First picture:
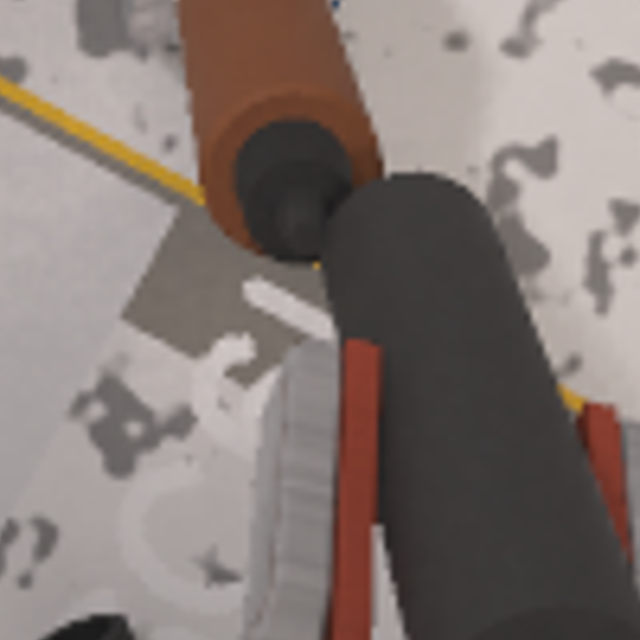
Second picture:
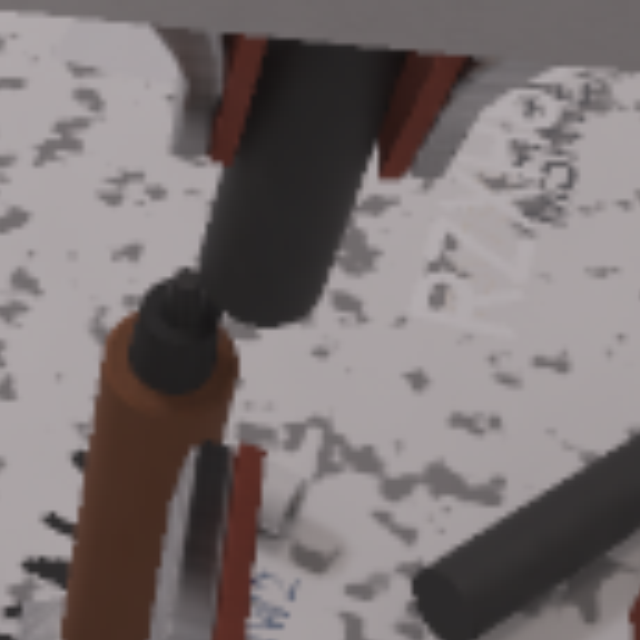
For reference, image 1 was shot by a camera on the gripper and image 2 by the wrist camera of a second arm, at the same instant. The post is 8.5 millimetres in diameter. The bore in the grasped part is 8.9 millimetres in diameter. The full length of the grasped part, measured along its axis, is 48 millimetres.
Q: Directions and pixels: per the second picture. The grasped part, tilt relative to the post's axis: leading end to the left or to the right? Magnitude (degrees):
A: left, 2 degrees
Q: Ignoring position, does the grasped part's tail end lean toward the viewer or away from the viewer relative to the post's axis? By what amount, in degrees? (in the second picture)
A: toward, 4 degrees
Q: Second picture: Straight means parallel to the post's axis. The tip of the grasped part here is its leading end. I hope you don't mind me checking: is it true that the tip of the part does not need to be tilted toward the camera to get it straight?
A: No
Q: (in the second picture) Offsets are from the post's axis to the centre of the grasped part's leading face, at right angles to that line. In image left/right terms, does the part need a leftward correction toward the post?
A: Yes
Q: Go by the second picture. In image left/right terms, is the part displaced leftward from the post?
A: No
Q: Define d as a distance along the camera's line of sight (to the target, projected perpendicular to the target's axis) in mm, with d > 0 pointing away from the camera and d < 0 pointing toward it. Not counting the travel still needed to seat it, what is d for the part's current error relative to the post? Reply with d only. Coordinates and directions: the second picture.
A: 1.9
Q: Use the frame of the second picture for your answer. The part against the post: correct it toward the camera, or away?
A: toward the camera
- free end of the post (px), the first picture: [307, 239]
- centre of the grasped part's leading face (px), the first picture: [409, 252]
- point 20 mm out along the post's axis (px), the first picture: [338, 368]
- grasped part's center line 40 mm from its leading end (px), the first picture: [521, 613]
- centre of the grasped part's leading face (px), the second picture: [261, 273]
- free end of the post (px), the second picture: [187, 278]
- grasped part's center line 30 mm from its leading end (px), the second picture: [325, 65]
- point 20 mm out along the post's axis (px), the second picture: [215, 131]
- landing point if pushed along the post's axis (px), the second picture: [260, 277]
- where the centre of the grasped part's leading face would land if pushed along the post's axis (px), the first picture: [408, 249]
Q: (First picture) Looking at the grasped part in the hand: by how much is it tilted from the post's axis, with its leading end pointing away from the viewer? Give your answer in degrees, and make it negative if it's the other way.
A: -4
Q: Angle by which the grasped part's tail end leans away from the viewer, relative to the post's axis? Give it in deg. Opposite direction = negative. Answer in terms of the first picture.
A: +4
